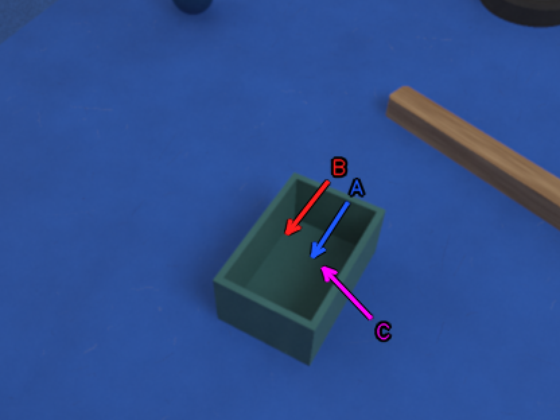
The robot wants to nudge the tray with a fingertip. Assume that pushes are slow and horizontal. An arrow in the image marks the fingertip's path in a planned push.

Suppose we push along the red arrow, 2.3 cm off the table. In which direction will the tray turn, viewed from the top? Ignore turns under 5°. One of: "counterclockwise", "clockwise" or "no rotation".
counterclockwise
